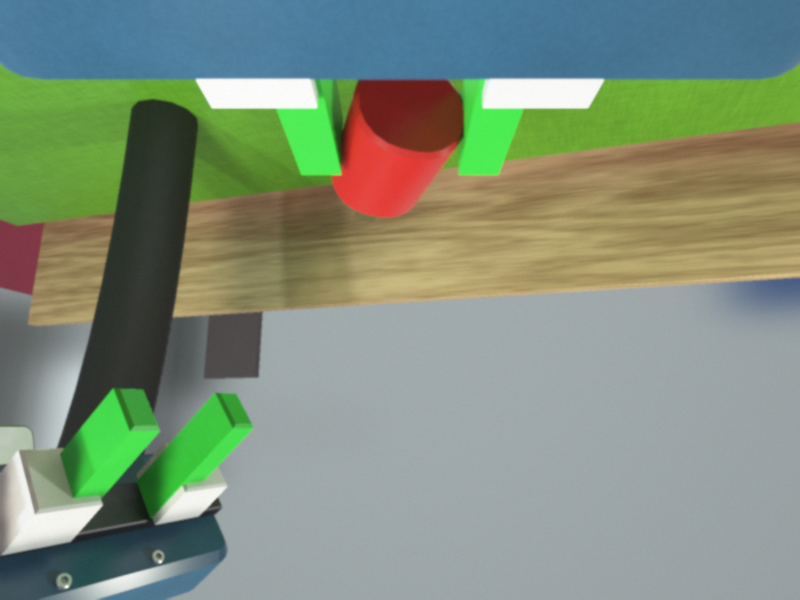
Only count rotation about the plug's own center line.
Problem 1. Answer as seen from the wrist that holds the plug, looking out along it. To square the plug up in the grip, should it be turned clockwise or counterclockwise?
counterclockwise
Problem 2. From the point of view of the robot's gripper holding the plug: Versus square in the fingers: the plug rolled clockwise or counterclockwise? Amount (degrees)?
5° clockwise
